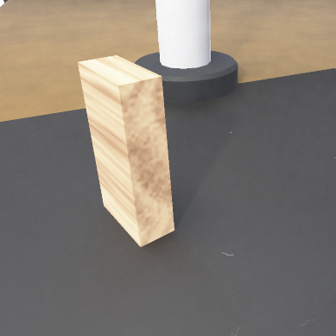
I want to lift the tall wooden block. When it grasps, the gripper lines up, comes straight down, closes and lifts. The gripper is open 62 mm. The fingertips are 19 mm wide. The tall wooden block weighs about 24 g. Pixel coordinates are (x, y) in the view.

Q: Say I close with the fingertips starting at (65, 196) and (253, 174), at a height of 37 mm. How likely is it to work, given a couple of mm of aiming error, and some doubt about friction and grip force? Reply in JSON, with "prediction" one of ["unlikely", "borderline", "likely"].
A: {"prediction": "unlikely"}
